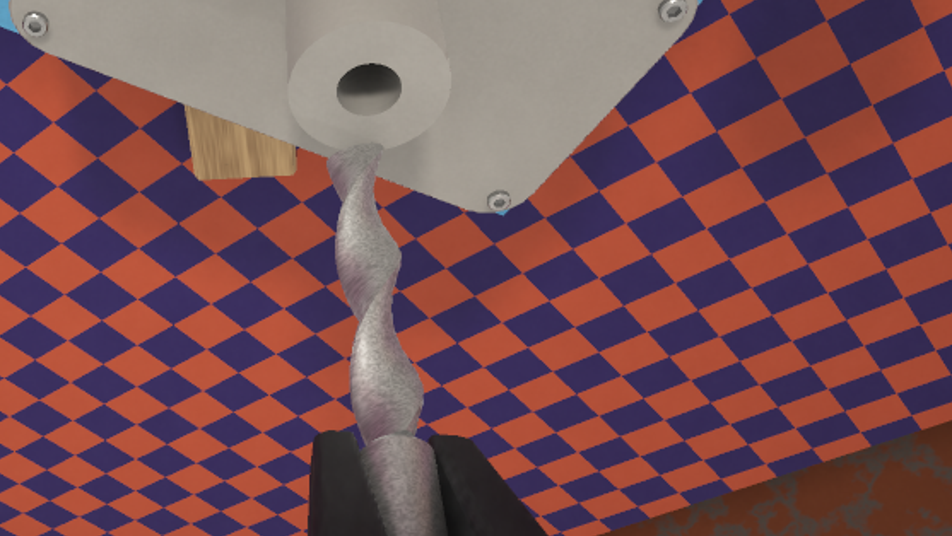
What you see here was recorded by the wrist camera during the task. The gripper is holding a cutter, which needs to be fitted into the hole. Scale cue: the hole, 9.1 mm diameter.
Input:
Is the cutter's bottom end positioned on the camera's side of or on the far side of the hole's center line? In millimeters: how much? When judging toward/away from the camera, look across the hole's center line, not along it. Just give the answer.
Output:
12 mm to the far side

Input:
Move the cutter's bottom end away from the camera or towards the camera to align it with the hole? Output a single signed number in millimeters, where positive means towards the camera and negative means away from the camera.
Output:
12

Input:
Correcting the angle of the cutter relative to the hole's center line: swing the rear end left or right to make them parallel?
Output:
Left

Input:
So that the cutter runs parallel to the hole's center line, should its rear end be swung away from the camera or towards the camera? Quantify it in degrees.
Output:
1° towards

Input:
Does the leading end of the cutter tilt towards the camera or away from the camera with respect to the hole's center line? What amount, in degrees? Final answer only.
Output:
1° towards
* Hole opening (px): (369, 90)
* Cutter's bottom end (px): (354, 155)
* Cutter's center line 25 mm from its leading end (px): (371, 280)
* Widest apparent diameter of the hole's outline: 66 px
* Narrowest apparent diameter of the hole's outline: 51 px
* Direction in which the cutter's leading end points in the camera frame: [0.01, -0.75, 0.66]

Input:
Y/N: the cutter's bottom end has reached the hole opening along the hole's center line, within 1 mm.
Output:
Yes
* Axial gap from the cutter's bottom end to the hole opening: 0 mm
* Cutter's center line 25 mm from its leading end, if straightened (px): (365, 279)
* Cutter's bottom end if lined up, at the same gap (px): (369, 91)
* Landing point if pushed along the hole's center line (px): (354, 154)
